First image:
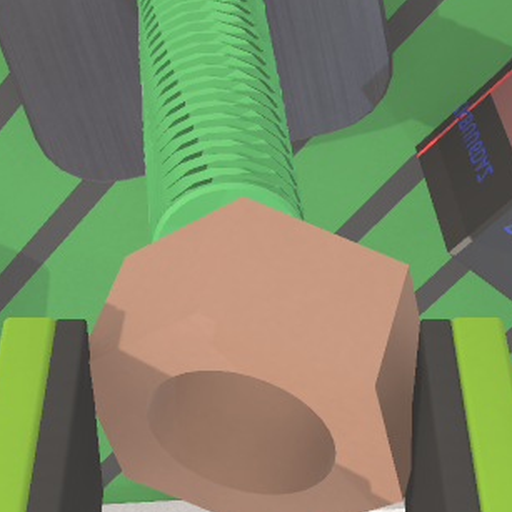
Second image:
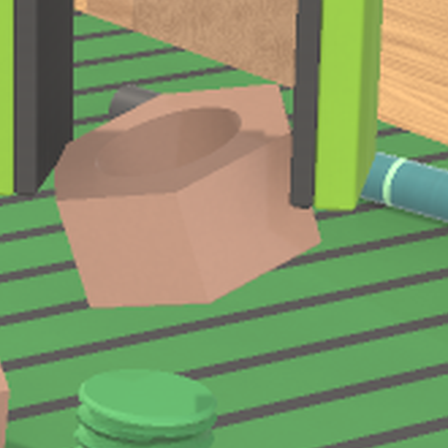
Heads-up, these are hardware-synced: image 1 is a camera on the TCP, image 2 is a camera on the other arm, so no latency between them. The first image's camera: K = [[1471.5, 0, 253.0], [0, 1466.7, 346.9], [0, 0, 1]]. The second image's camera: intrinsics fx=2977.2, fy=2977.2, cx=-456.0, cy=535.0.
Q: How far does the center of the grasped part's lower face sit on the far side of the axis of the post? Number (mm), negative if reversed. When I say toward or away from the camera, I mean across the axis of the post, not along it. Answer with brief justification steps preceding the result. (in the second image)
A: The second image: leading end at [200, 250], post at [148, 392]
The first image: leading end at [281, 317], post at [229, 249]
Let g be the gap along the axis, d the offset away from the second image's camera, and s the offset to the right in the second image
s ≈ 4.0 mm
In the second image it looks 16.4 mm out along the axis: 0.93 g + 0.36 d = 16.4
In the first image it looks 6.6 mm out along the axis: 0.6 g - 0.8 d - 0.03 s = 6.6
Solving: g = 16.2 mm, d = 3.7 mm
So: +3.7
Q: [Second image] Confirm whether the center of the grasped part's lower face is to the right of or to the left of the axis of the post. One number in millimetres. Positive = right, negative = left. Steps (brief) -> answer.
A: Leading end at [200, 250], post at [148, 392]
Gap along the axis ≈ 16.1 mm
Pushed straight on, it lands at [185, 384]
Its miss has a component of 35.5 px right
Scale that way ≈ 8.99 px/mm
Offset = 35.5 / 8.99 = 3.9 mm
So: +3.9
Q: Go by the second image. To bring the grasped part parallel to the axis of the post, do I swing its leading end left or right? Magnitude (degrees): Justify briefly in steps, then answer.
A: Leading end at [200, 250]
10 mm back along its center line: [176, 170]
If it were straight, that would be at [210, 164]
The difference has a component of 33.2 px left
At about 9.25 px/mm, that's 33.2 / 9.25 = 3.6 mm
Its rear end leans asin(3.6 / 10) = 21° that way, so its leading end points right
So: 21° left
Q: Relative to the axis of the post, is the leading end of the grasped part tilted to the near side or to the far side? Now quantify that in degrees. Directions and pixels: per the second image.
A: 7° to the far side
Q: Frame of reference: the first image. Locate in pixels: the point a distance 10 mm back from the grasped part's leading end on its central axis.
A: [251, 402]
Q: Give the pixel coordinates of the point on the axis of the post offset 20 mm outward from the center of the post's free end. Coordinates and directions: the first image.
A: [246, 384]
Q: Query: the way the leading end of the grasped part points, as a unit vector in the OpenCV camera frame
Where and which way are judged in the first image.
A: [0.26, -0.74, 0.62]
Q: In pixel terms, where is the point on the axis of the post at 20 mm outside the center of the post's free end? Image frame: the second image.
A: [167, 224]
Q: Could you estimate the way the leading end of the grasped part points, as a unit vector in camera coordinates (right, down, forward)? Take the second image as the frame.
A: [0.36, 0.84, 0.41]
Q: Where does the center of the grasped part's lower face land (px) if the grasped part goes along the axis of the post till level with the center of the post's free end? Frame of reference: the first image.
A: [264, 212]
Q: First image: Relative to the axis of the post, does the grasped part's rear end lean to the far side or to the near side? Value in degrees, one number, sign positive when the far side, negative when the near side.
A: +7
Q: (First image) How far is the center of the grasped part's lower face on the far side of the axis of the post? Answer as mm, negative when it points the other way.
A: -3.9
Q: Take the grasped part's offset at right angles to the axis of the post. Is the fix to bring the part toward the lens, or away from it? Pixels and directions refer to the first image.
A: Away from the lens, 3.9 mm.
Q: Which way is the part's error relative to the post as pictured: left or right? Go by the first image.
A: Right
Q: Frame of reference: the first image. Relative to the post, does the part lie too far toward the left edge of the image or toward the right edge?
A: It lies too far toward the right edge.
